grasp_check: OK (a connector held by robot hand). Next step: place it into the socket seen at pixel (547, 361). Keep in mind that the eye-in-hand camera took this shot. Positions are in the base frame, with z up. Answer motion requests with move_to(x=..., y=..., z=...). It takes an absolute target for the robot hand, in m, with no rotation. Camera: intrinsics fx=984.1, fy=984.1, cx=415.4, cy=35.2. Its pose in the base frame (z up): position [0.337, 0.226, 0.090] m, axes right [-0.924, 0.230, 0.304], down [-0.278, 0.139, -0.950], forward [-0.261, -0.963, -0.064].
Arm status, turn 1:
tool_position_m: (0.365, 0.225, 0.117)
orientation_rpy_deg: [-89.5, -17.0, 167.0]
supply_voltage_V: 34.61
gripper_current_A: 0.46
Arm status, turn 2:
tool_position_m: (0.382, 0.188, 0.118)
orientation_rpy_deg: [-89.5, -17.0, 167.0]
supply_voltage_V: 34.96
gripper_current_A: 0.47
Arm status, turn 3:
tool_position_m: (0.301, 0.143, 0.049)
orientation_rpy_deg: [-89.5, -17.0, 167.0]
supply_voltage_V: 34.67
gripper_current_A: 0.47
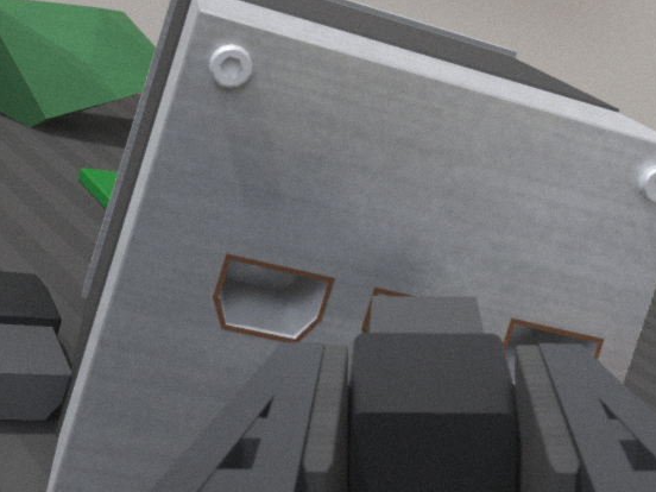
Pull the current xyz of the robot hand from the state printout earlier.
(0.301, 0.143, 0.049)

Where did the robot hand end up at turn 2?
(0.382, 0.188, 0.118)
